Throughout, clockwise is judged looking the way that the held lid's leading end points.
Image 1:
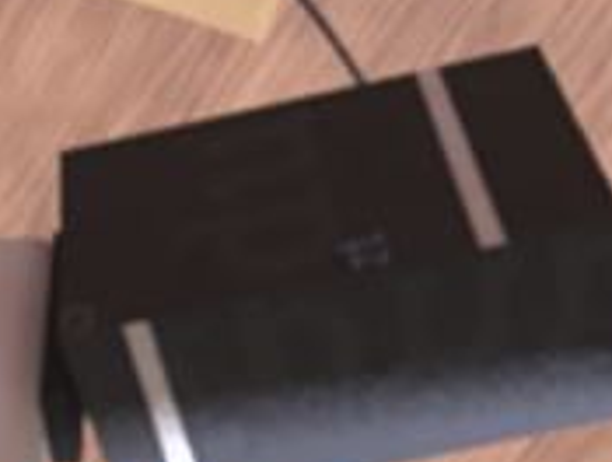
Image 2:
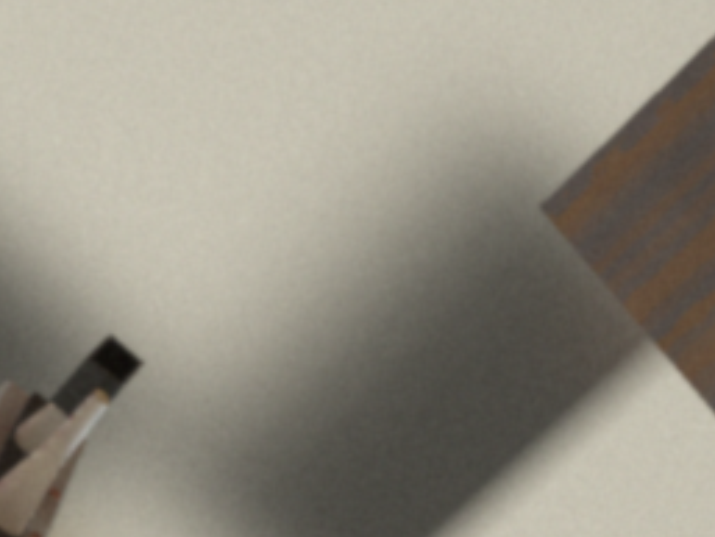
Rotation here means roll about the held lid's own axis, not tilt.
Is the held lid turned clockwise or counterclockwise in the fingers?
Counterclockwise

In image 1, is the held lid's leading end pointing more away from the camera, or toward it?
Away
